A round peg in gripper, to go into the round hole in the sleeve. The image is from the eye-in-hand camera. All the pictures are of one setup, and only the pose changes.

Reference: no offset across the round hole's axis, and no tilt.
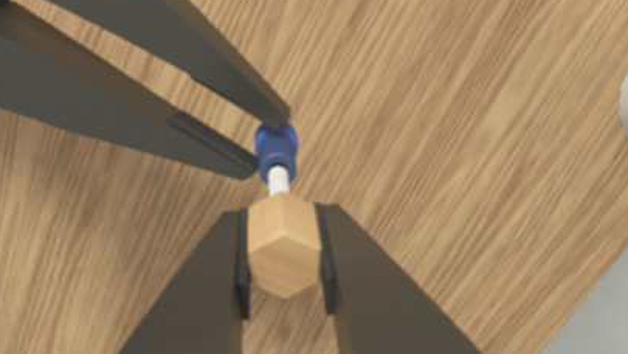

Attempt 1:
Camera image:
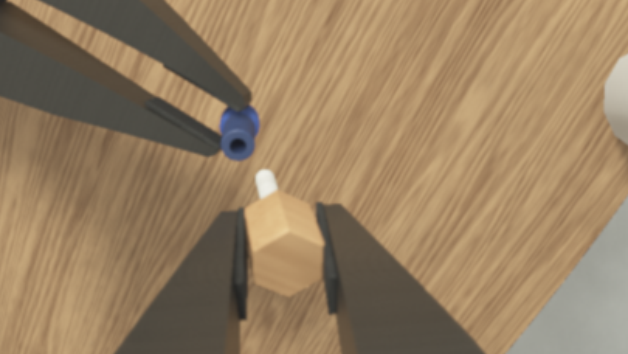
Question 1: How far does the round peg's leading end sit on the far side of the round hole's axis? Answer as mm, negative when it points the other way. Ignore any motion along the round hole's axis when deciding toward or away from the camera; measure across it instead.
-1.5
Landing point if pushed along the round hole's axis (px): [264, 142]
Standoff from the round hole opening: 27.6 mm

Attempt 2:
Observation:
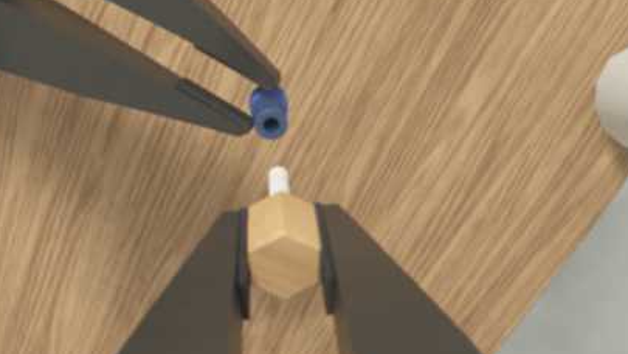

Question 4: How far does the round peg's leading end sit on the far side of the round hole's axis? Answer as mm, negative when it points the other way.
2.9
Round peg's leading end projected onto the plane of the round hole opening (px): [272, 133]
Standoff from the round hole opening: 33.4 mm

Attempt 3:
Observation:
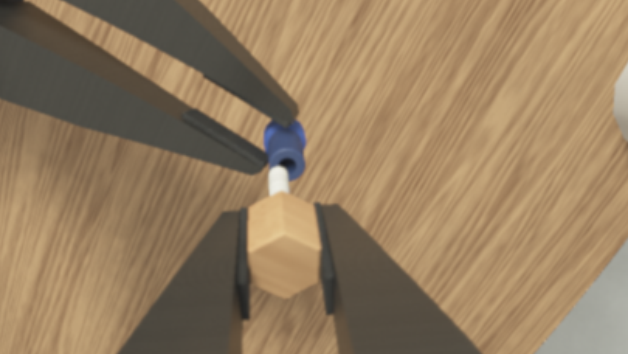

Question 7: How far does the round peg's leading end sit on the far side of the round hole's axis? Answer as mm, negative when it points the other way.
-2.1
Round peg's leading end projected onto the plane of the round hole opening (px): [277, 160]
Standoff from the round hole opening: 10.3 mm

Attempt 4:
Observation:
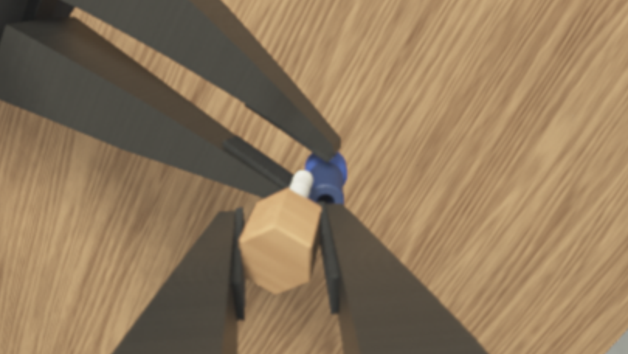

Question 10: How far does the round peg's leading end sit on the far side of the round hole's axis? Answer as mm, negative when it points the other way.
-8.8
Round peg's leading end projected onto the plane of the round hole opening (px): [303, 174]
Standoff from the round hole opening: 2.9 mm

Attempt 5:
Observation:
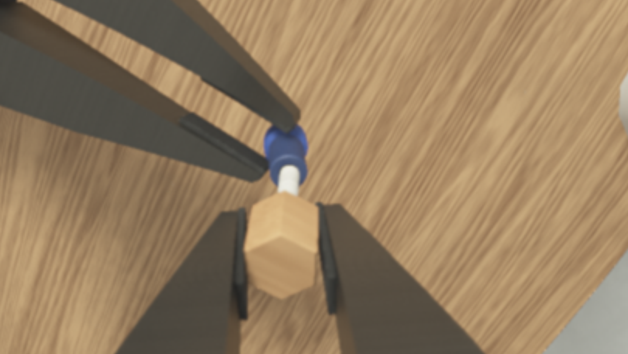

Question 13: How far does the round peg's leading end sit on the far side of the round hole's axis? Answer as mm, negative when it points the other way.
-1.1
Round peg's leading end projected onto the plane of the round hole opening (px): [289, 169]
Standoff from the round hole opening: 2.8 mm

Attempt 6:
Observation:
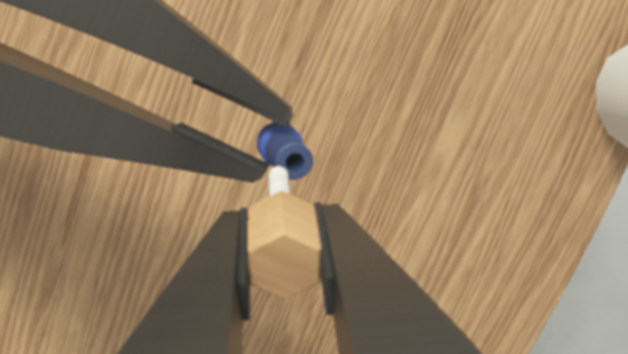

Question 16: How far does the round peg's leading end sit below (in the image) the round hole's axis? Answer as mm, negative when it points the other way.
3.4
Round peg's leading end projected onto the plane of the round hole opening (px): [277, 174]
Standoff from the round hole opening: 0.7 mm
